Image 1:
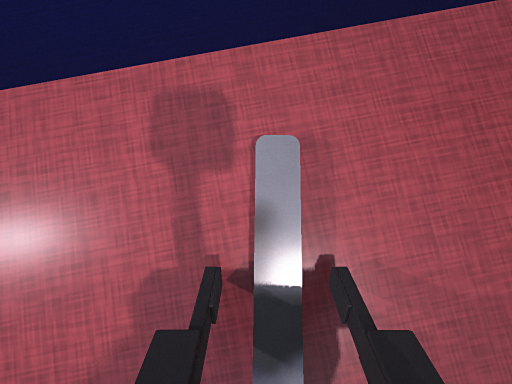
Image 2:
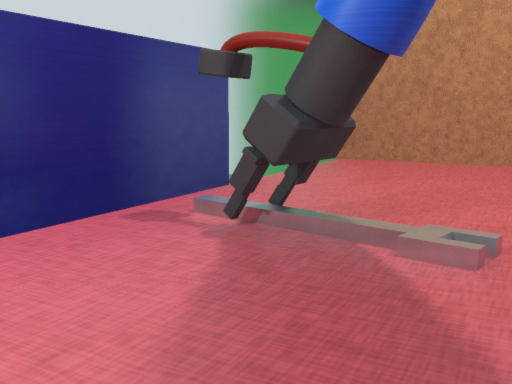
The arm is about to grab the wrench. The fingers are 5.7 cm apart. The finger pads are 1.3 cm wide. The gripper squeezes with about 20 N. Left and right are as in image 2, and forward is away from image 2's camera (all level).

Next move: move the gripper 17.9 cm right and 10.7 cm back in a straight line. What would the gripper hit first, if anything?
The wrench
